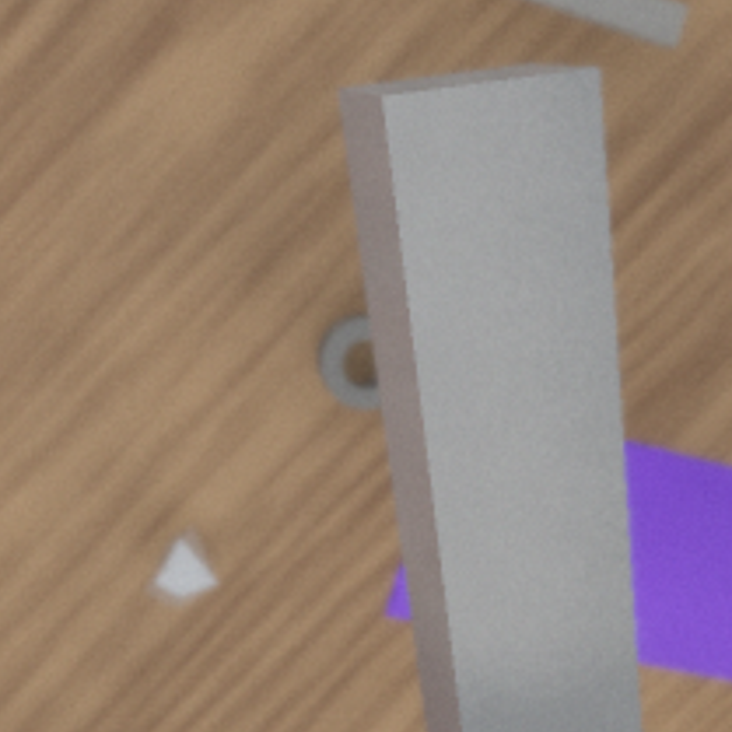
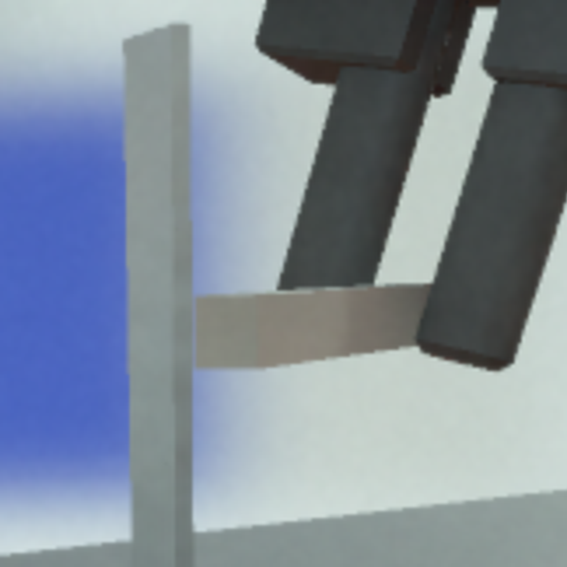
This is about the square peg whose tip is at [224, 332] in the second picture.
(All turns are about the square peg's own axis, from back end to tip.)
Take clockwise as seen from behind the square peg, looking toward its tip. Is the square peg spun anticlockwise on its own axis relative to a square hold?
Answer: no
